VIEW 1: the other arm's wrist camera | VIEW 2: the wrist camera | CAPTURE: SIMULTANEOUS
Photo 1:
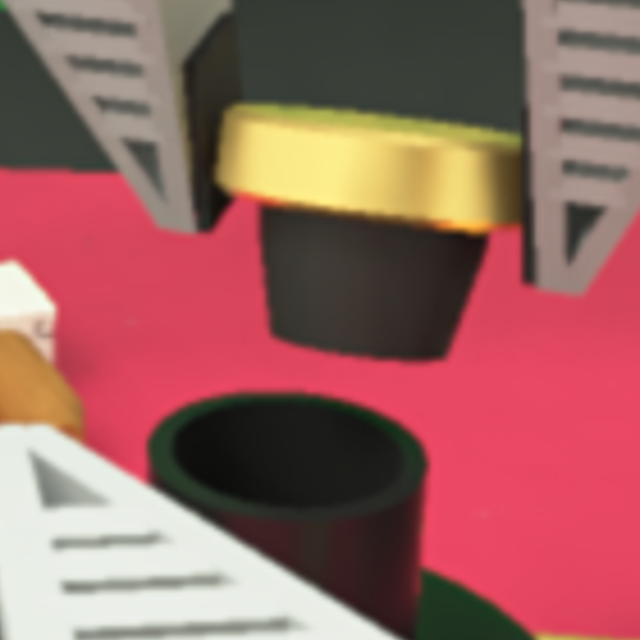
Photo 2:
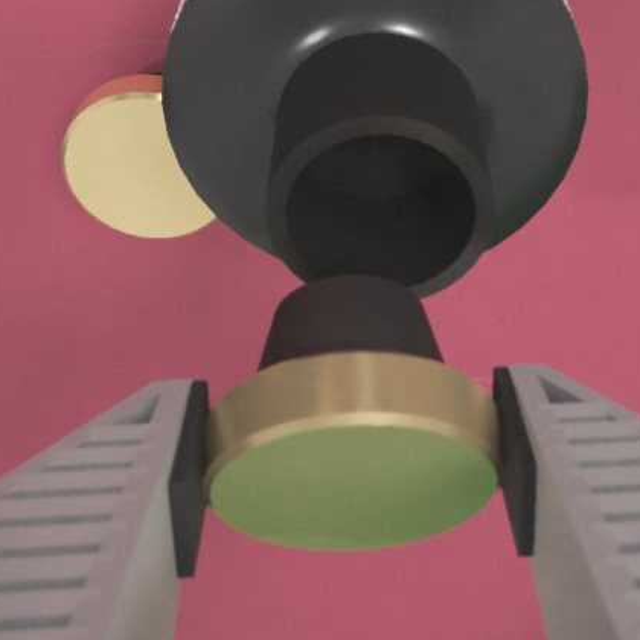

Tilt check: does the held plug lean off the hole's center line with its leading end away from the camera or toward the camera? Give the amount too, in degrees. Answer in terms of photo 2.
toward, 16 deg
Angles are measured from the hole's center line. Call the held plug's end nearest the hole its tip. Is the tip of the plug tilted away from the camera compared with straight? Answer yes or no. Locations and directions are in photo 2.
no
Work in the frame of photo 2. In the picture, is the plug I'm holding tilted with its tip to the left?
Yes
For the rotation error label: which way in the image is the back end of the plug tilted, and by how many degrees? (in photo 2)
Right, 2°
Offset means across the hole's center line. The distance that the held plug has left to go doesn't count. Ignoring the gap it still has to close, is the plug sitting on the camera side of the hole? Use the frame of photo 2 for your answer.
No
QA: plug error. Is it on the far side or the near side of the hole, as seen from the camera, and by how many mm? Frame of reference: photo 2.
Far side, 10.1 mm
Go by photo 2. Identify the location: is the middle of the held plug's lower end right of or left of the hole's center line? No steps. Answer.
left
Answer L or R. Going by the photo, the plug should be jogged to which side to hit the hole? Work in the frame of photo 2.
R
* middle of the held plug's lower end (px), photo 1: (358, 344)
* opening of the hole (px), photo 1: (287, 451)
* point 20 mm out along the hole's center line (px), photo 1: (295, 293)
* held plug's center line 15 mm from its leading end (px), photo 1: (373, 218)
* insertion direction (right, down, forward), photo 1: [-0.01, 0.94, 0.34]
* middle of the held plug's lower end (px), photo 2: (350, 319)
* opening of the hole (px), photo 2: (381, 216)
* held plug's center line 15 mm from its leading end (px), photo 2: (353, 415)
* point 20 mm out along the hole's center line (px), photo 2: (384, 305)
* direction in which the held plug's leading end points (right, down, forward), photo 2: [-0.08, -0.78, 0.62]
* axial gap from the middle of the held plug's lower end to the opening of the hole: 10.5 mm
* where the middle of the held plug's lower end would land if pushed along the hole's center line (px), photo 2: (350, 273)
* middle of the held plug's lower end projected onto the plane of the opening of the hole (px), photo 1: (353, 424)
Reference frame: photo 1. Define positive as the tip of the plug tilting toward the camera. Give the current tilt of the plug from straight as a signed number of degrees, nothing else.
16
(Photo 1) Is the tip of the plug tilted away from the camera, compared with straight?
No
